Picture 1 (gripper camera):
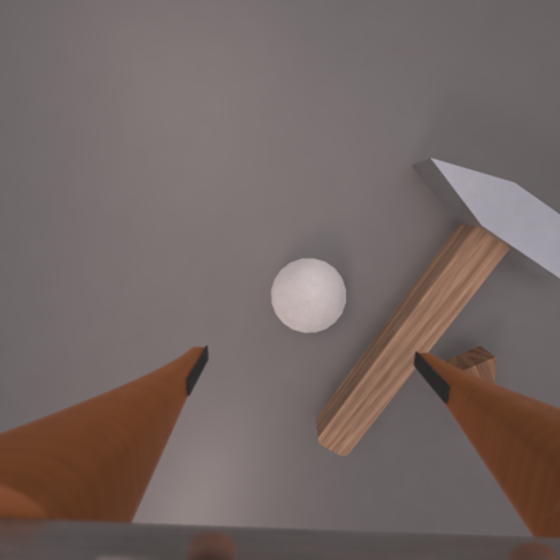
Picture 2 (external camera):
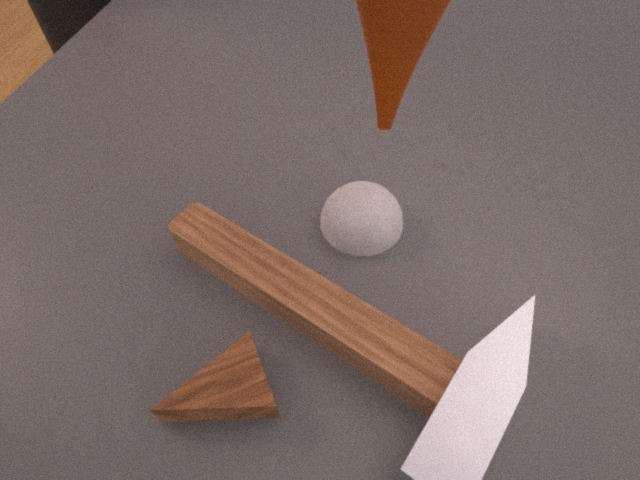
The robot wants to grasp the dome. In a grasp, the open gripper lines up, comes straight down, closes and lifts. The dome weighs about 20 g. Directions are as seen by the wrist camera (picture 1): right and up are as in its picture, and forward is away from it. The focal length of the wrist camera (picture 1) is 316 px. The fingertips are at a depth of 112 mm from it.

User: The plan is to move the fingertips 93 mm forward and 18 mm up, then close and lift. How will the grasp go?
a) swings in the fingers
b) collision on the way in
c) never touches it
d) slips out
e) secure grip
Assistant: e

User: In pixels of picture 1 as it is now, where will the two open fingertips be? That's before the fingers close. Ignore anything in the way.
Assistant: (241, 292) and (353, 295)
